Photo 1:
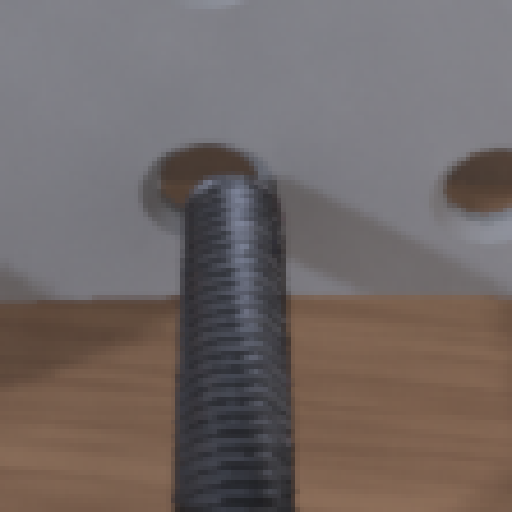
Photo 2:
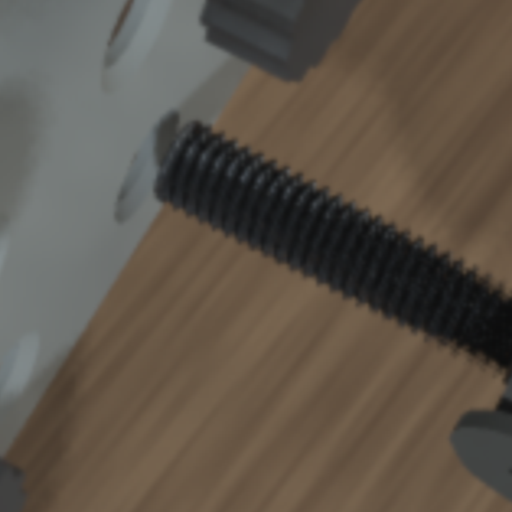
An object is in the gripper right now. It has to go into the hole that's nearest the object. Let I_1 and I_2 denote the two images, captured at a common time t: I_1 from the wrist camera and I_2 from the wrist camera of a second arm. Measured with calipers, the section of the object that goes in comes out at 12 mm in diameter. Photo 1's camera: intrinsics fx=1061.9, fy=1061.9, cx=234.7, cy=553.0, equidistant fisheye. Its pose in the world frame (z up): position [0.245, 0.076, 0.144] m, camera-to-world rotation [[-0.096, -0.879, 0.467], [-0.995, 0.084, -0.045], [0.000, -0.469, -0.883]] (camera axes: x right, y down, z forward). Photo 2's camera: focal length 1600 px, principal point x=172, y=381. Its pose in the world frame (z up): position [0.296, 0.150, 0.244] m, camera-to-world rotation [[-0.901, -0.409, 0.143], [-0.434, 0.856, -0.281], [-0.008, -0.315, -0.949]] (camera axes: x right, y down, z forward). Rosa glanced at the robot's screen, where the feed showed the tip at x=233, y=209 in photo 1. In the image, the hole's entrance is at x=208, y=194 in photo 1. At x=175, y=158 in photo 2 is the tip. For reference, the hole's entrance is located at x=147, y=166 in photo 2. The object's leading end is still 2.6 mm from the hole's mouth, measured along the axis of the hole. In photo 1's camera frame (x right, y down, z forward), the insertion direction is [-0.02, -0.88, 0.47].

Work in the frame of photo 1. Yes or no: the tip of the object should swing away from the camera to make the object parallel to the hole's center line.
No
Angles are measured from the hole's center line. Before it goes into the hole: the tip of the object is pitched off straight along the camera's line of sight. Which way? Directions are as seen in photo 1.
Away from the lens
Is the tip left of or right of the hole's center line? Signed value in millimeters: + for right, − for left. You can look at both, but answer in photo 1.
3
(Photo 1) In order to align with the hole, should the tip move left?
Yes
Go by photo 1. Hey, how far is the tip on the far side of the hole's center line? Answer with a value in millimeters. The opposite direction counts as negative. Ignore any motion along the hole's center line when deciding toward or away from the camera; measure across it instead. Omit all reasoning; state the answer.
0
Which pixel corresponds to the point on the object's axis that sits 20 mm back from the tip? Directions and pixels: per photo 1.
x=233, y=334
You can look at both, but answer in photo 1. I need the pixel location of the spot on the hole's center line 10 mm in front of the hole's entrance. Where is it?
x=209, y=253
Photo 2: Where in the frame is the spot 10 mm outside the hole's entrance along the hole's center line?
x=214, y=202
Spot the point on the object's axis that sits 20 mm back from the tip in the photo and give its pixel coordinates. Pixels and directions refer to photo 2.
x=311, y=230
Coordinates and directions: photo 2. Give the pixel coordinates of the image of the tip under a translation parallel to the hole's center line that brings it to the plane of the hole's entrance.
x=158, y=149
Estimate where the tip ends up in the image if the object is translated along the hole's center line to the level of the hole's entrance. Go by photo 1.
x=232, y=194
